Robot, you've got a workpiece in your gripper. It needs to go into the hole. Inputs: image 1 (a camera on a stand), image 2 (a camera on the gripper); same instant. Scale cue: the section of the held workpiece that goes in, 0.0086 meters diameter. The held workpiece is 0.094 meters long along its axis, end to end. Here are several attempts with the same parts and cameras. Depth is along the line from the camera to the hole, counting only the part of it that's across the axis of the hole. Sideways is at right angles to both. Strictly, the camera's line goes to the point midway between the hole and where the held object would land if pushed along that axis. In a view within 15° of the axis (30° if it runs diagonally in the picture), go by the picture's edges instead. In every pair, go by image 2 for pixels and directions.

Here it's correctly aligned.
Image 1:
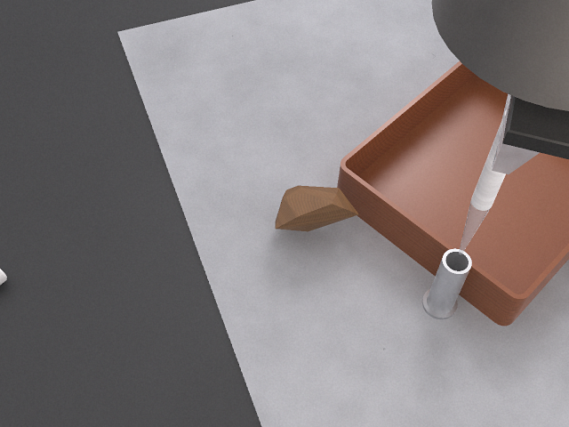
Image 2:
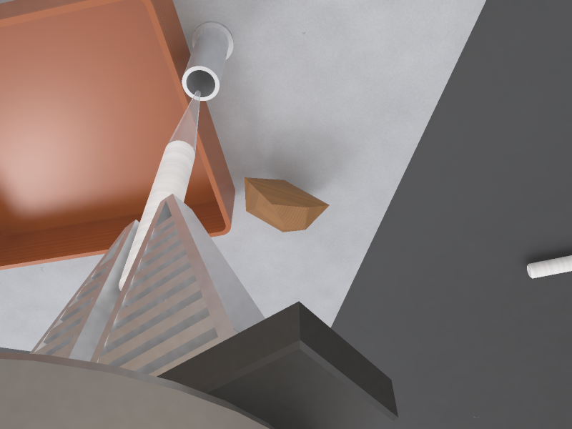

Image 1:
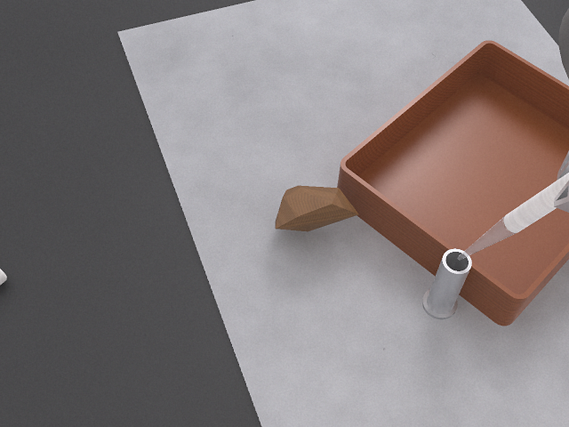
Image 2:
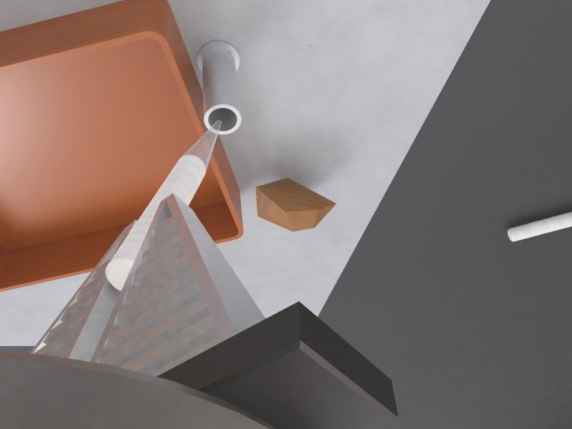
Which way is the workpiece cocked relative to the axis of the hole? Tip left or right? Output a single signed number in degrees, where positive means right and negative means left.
13
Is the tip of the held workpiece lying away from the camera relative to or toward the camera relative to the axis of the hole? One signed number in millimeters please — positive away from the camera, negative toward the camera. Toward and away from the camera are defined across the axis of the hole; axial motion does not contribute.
1
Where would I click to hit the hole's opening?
(222, 119)

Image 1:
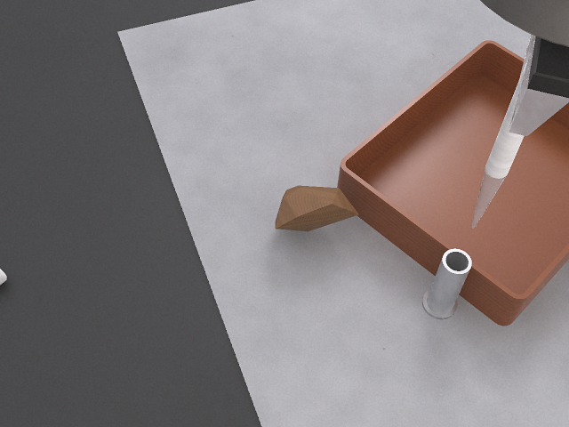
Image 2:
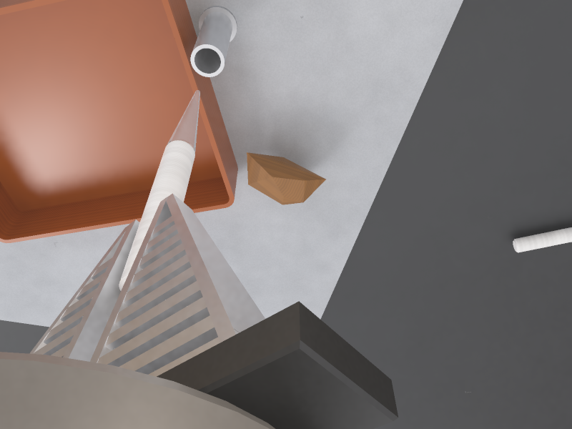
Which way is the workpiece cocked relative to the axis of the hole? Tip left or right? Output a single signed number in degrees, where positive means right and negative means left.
0
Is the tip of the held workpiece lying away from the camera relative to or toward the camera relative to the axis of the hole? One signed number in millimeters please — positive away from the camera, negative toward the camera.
-1
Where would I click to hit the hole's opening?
(207, 61)

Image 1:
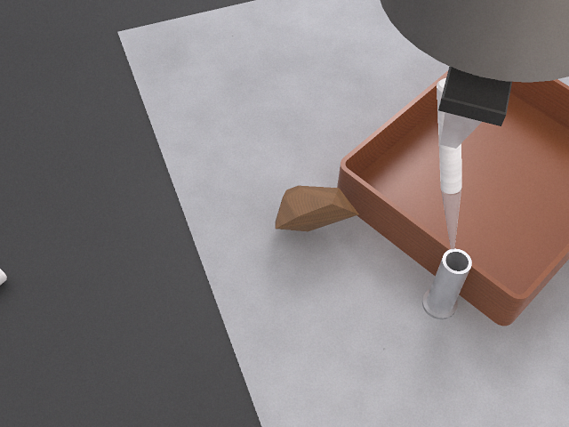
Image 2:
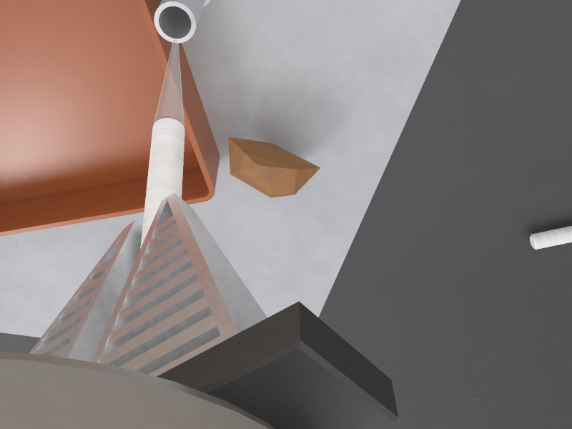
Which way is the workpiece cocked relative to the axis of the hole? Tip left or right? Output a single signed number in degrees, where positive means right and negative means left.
-10
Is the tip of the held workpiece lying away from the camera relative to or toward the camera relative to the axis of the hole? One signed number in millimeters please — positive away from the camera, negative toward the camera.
4
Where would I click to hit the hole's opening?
(175, 22)
